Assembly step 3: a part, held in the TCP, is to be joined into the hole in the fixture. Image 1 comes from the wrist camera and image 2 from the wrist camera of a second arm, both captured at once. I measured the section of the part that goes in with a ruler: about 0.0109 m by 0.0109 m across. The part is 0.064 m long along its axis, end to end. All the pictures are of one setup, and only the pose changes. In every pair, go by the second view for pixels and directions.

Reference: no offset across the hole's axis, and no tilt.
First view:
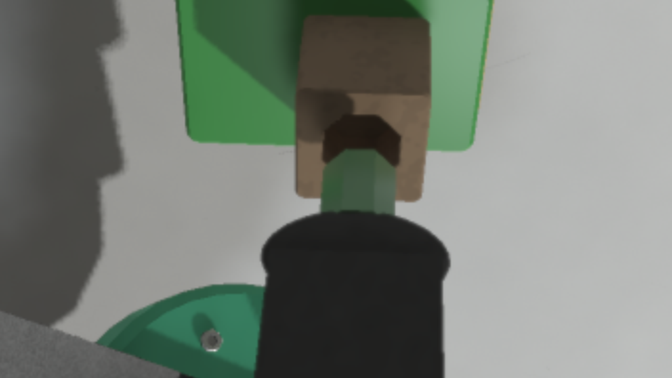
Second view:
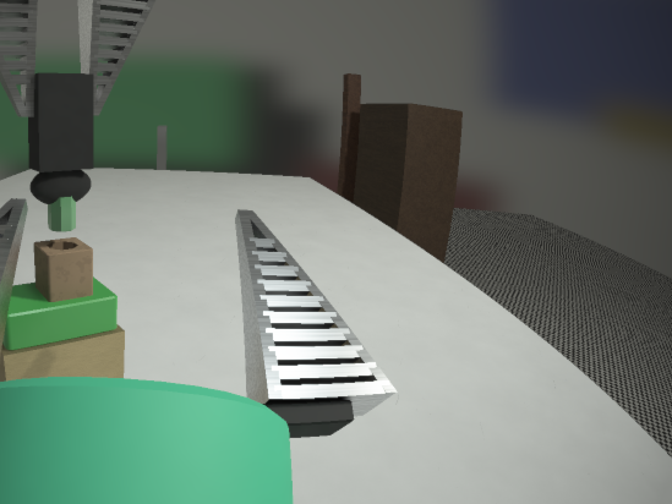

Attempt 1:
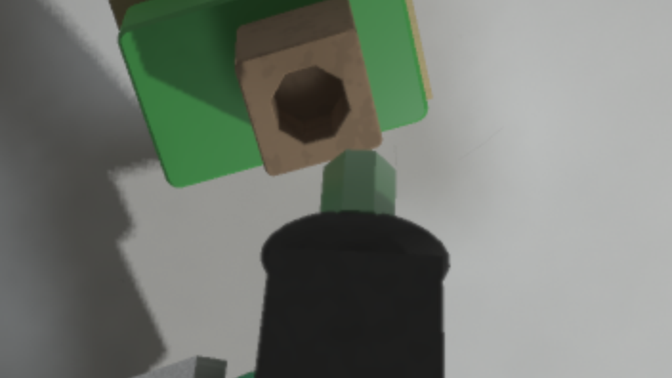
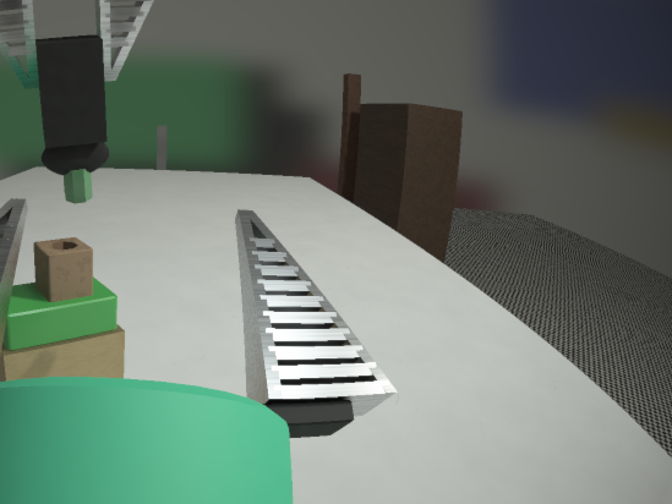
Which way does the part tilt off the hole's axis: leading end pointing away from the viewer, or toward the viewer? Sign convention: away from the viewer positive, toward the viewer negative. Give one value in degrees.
16
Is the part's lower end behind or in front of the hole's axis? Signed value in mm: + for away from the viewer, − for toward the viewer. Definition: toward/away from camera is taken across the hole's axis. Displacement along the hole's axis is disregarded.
-4
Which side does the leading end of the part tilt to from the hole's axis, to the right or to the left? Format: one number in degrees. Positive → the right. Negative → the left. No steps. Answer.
4

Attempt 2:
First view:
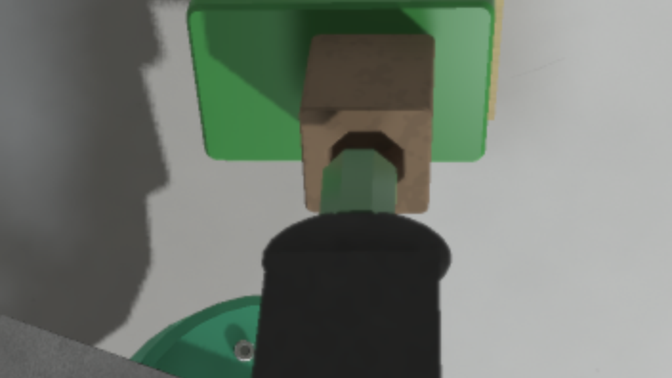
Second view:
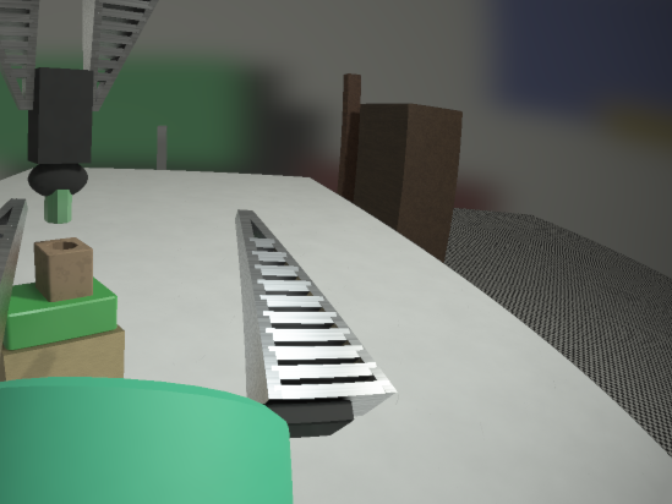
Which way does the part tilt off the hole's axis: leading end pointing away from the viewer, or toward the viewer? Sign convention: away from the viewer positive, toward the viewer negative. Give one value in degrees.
-1
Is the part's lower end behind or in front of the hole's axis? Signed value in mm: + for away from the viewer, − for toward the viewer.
4
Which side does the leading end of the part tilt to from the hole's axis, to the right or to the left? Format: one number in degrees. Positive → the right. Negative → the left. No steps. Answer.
-2

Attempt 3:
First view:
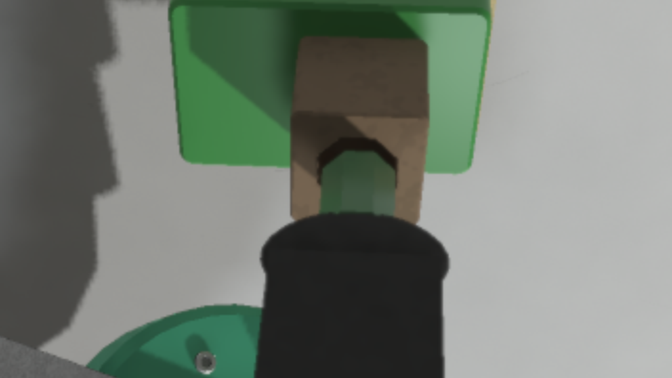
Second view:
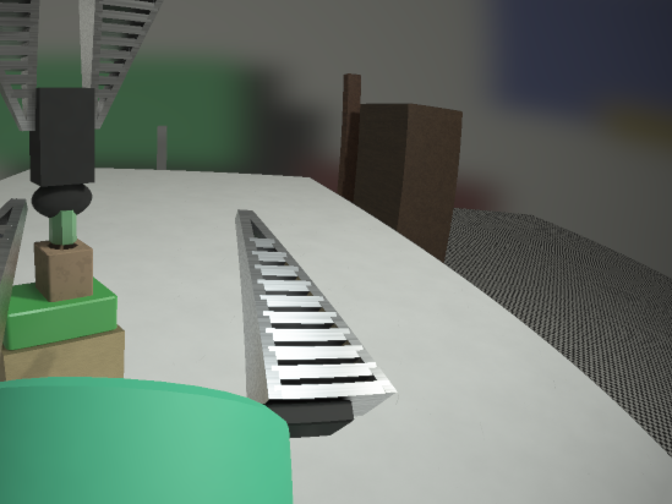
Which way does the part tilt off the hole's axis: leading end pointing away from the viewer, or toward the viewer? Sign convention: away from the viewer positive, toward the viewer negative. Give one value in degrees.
0
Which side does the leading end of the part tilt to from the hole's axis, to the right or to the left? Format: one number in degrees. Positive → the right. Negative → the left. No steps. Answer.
0
